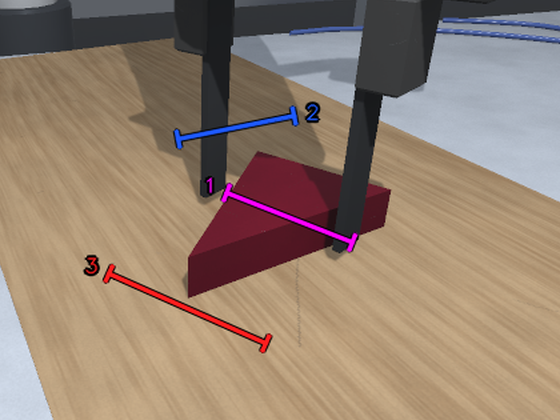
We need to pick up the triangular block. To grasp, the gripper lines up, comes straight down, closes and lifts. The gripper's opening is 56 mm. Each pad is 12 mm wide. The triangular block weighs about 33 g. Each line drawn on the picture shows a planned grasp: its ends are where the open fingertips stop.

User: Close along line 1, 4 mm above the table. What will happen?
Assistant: It's held firmly, and lifts cleanly.
